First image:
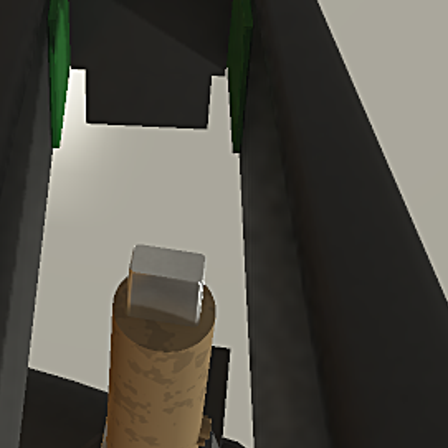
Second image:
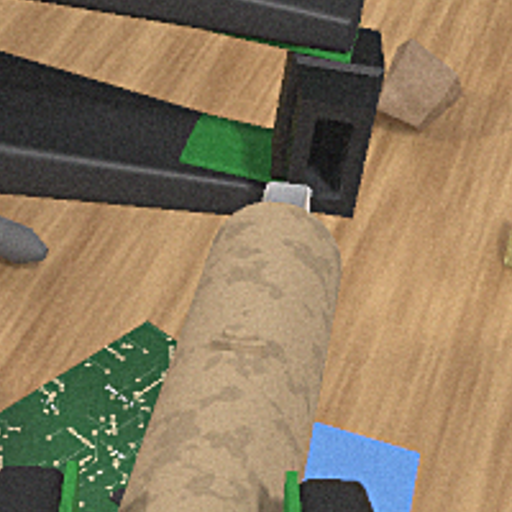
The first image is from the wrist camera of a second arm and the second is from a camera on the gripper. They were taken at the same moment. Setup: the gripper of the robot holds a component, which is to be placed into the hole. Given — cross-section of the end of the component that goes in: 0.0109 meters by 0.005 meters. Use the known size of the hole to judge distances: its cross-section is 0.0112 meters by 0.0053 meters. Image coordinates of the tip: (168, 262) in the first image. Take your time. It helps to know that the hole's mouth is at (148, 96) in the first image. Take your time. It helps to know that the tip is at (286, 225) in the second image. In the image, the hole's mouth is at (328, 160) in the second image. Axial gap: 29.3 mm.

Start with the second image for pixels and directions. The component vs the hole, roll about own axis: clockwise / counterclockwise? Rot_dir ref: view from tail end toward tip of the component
Counterclockwise
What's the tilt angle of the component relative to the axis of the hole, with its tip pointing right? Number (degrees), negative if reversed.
6
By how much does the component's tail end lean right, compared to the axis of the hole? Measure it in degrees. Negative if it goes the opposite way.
-6
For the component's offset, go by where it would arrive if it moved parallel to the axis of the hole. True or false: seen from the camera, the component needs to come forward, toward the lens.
False
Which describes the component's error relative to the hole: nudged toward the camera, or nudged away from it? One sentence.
It's nudged toward the camera.
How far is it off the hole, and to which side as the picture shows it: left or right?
5 mm to the left
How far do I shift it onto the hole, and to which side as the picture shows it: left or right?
5 mm to the right
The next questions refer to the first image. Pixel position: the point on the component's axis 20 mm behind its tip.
(160, 346)
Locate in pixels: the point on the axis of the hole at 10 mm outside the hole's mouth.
(147, 144)
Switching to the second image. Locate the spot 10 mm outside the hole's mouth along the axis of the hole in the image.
(329, 191)
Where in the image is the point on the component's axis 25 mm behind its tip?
(256, 335)
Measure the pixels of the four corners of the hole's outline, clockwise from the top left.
(316, 117), (356, 123), (339, 201), (300, 195)
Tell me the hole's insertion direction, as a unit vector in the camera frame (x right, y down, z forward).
[0.04, -0.50, 0.86]
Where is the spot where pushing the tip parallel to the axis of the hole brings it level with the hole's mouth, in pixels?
(287, 126)
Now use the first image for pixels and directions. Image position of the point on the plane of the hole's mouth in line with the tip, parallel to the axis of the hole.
(175, 135)
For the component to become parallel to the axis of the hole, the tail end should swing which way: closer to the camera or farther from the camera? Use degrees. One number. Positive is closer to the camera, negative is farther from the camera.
-6
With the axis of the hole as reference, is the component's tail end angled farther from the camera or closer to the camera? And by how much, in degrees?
6 degrees closer
